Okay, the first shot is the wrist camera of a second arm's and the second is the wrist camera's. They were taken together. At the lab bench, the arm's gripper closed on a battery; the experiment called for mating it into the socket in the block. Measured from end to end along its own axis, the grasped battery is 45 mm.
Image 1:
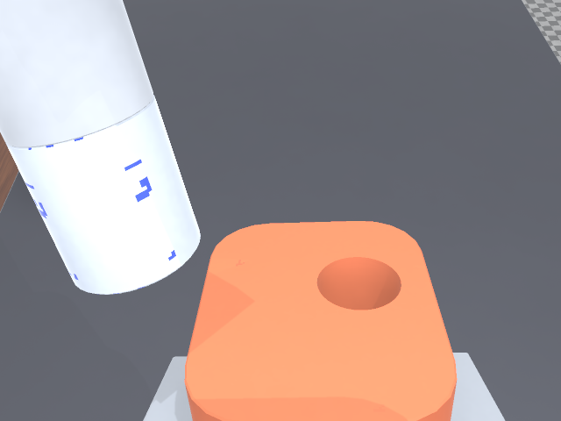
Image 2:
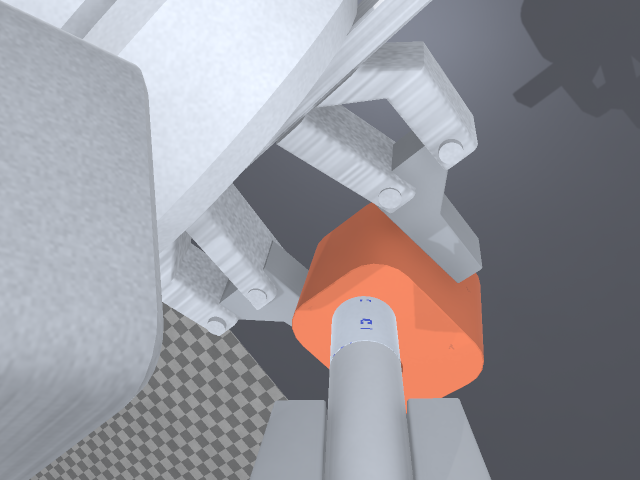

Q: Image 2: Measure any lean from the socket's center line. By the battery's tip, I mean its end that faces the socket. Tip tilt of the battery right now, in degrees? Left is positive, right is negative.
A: +7°

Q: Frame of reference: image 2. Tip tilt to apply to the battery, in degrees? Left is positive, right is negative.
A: -7°

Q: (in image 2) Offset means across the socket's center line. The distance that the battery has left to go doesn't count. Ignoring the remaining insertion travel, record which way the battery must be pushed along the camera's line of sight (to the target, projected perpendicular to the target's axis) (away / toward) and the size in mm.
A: Away, 29 mm

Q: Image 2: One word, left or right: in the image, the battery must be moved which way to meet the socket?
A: right

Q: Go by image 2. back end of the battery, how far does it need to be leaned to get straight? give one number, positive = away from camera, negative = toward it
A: +6°

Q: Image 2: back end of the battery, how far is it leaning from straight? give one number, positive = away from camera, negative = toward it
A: -6°

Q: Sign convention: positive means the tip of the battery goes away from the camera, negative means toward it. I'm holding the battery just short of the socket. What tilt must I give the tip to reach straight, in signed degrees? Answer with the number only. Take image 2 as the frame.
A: -6
